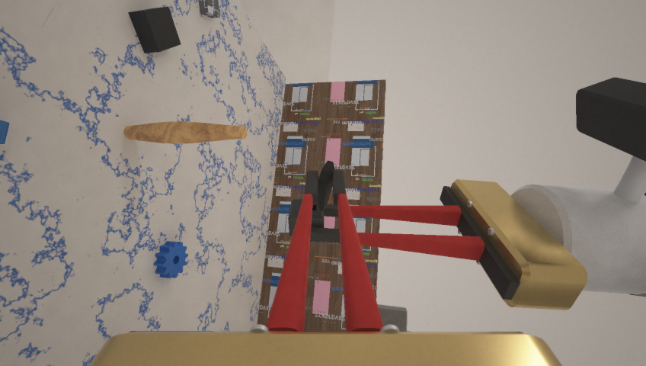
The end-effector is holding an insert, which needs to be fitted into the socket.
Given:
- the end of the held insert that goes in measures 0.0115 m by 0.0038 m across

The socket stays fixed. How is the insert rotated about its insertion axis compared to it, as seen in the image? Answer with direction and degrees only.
clockwise 20 degrees

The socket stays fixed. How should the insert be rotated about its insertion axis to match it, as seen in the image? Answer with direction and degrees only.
counterclockwise 20 degrees

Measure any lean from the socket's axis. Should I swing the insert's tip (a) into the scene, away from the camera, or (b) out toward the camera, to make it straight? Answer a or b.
b

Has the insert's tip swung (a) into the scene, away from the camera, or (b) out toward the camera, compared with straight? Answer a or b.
a

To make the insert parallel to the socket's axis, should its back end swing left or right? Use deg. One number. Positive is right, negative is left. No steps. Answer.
-4

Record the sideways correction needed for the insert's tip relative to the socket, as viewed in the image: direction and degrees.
Right, 4°

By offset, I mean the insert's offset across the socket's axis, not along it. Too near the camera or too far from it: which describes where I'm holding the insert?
Too near the camera.

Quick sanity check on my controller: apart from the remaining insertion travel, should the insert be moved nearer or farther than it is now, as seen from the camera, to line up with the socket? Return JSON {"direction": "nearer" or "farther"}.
{"direction": "farther"}
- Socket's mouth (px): (313, 205)
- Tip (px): (323, 207)
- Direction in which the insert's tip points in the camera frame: [-0.07, 0.76, 0.64]
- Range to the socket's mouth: 21.5 cm

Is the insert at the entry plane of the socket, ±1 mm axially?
Yes
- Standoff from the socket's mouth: 0.0010 m
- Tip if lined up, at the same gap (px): (313, 204)
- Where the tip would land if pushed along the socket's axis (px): (323, 209)
